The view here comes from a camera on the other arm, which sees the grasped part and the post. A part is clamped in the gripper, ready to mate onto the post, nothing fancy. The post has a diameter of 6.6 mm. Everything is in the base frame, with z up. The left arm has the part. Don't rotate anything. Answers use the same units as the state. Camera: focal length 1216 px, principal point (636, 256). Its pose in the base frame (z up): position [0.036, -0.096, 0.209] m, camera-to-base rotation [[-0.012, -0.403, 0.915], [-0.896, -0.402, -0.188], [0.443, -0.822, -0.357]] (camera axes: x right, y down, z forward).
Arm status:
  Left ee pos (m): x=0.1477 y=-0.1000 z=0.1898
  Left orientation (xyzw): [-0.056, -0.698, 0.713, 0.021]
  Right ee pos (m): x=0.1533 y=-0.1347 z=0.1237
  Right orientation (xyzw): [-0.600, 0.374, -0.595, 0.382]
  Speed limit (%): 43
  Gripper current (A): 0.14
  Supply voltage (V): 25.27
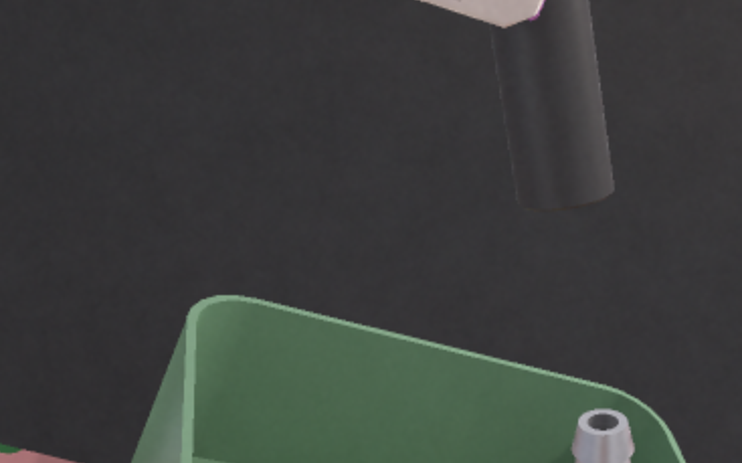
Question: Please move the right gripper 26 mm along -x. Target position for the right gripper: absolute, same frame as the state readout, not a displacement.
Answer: x=0.1273 y=-0.1347 z=0.1237
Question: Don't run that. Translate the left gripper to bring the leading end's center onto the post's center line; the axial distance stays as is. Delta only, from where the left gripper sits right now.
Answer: x=-0.0002 y=-0.0033 z=0.0016
